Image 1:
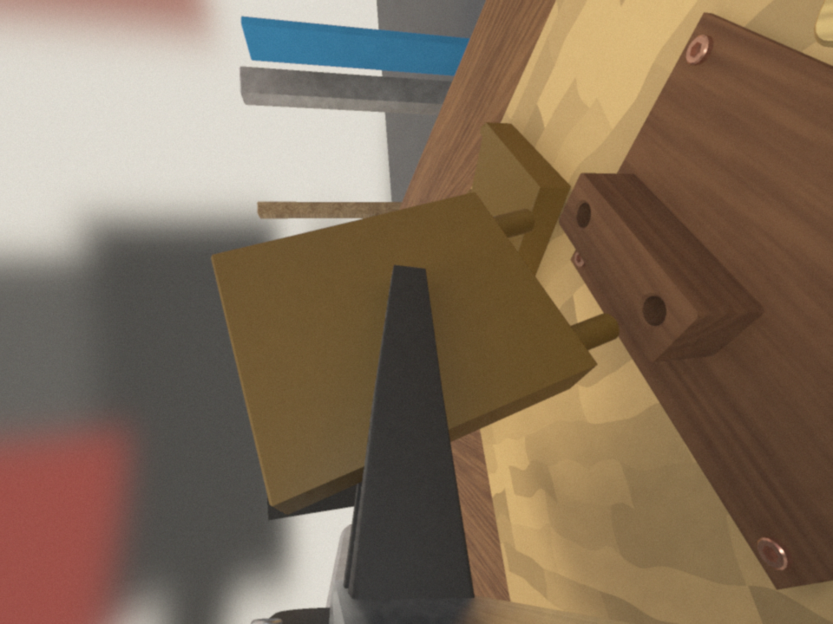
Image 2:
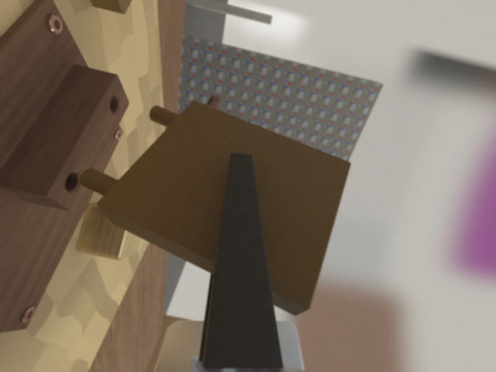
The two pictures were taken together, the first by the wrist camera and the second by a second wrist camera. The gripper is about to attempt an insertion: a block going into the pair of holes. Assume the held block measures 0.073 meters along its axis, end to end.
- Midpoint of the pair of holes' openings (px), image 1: (612, 257)
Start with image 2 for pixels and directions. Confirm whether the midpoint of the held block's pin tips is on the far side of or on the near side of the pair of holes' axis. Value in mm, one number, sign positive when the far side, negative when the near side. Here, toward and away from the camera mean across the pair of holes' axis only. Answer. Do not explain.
-2.7
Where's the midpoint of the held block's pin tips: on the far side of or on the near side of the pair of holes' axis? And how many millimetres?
Near side, 2.7 mm
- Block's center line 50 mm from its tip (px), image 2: (257, 200)
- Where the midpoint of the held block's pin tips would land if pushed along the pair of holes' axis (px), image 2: (92, 134)
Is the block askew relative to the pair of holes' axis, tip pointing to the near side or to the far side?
Far side
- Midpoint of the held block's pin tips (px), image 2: (123, 141)
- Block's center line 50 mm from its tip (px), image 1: (365, 335)
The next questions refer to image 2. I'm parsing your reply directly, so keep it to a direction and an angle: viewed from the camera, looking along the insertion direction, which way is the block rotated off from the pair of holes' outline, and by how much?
clockwise 8°
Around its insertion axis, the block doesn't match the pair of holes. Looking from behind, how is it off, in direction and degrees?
Clockwise by 8°
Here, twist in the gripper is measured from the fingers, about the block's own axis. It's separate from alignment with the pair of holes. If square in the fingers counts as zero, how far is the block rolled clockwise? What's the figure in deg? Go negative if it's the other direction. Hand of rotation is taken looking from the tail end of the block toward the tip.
-1
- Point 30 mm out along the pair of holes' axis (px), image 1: (493, 261)
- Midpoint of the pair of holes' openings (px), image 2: (96, 140)
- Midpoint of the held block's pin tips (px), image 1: (566, 268)
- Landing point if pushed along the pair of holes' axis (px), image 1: (605, 267)
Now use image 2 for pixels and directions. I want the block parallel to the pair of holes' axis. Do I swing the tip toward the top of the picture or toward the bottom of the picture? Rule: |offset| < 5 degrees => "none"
Down
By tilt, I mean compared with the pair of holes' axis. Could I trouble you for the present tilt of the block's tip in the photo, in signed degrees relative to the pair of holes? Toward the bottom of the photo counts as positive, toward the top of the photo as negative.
-10°
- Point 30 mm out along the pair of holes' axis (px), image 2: (180, 159)
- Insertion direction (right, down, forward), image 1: [0.97, -0.06, 0.22]
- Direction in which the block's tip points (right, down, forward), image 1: [0.91, -0.30, 0.30]
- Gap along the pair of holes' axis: 10.6 mm
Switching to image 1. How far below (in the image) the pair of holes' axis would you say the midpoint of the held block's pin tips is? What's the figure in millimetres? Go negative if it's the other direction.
2.1
